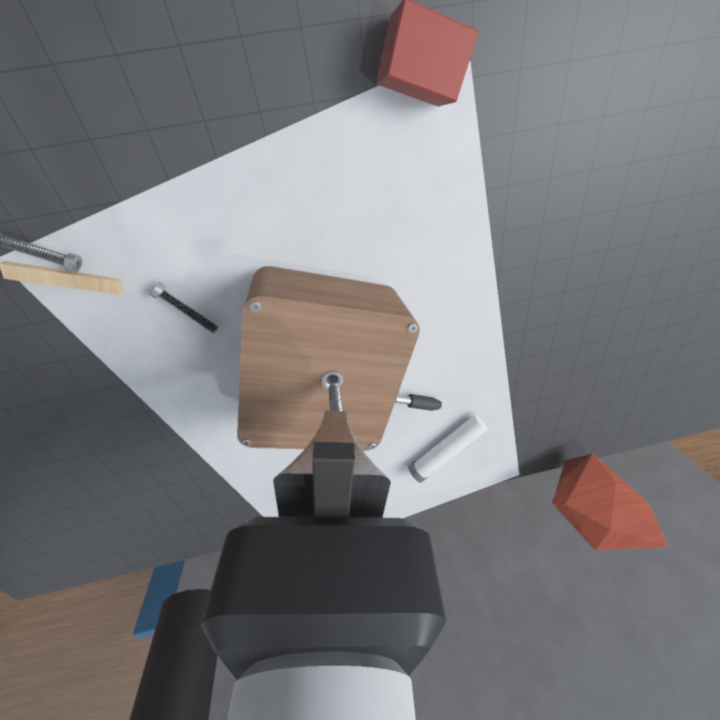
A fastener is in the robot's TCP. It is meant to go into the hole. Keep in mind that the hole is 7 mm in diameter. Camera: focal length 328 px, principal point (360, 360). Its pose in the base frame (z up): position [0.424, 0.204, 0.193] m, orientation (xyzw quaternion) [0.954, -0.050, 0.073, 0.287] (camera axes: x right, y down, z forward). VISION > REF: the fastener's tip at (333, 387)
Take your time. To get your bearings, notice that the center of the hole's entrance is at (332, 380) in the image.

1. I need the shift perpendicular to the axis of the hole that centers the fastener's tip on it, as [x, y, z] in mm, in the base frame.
[-0.1, -0.5, 0.0]

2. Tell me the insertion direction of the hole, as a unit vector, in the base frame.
[0.00, 0.00, -1.00]

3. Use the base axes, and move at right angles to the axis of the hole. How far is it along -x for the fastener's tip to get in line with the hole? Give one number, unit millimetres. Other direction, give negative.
0.1

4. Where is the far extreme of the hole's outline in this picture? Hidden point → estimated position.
(333, 385)

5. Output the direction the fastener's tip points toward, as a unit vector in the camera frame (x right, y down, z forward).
[-0.12, -0.61, 0.78]

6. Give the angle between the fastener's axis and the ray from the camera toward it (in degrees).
42.7°

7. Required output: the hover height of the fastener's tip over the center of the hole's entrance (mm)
6.5 mm

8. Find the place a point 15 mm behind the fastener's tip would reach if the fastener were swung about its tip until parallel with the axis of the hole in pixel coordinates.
(336, 405)

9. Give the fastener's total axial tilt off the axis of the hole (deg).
5.4°

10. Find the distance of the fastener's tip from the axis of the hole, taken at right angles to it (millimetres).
0.5 mm
